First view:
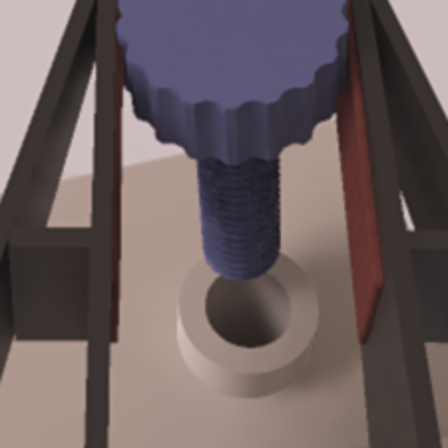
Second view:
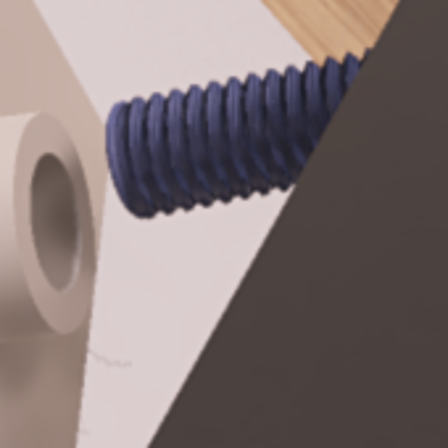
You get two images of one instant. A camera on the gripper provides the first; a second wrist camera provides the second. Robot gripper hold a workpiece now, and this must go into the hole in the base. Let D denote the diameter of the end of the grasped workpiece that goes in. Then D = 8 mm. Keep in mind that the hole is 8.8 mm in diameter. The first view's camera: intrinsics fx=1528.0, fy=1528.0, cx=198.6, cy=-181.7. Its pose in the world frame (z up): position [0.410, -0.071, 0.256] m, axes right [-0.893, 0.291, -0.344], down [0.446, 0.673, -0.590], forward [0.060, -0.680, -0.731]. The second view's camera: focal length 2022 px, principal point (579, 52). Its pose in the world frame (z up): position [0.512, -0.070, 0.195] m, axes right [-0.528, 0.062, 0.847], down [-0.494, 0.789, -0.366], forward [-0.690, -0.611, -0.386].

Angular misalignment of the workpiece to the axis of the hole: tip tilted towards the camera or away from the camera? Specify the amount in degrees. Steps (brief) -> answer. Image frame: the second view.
If it were straight, the workpiece would be seen about 72° from end-on
It's seen about 70° from end-on
Its tail end leans 72 - 70 = 2° towards the camera, so its tip points away from the camera
Final answer: Away, 2°

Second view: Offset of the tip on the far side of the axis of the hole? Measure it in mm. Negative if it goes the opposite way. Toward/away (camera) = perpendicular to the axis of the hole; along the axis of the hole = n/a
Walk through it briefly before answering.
The second view: tip at (128, 160), hole at (56, 222)
The first view: tip at (241, 246), hole at (248, 306)
Let g be the gap along the axis, d the offset away from the second view's camera, and s the offset downward in the second view
s ≈ -3.2 mm
In the second view it looks 4.8 mm out along the axis: 0.94 g + 0.34 d = 4.8
In the first view it looks 5.5 mm out along the axis: 0.47 g + 0.77 d - 0.43 s = 5.5
Solving: g = 4.1 mm, d = 2.9 mm
Final answer: 2.9

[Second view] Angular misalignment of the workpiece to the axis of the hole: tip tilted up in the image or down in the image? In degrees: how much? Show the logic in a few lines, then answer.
Tip at (128, 160)
10 mm back along its center line: (277, 130)
If it were straight, that would be at (281, 140)
The difference has a component of 10.6 px up in the image
At about 15.84 px/mm, that's 10.6 / 15.84 = 0.7 mm
Its tail end leans asin(0.7 / 10) = 4° that way, so its tip points down in the image
Final answer: Down, 4°

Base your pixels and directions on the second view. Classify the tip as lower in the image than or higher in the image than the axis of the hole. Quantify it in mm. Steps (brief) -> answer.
Tip at (128, 160), hole at (56, 222)
Gap along the axis ≈ 4.1 mm
Pushed straight in, it lands at (65, 169)
Its miss has a component of 51.4 px up in the image
Scale that way ≈ 15.86 px/mm
Offset = 51.4 / 15.86 = 3.2 mm
Final answer: Higher, 3.2 mm
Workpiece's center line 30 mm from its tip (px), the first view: (234, 64)
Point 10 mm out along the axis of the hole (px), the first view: (255, 254)
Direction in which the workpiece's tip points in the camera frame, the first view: [0.04, 0.72, 0.70]
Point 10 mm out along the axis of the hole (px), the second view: (212, 202)
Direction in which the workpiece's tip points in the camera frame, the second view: [-0.97, 0.20, 0.13]
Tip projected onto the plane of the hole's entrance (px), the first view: (239, 267)

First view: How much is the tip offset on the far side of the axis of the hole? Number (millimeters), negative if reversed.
4.0
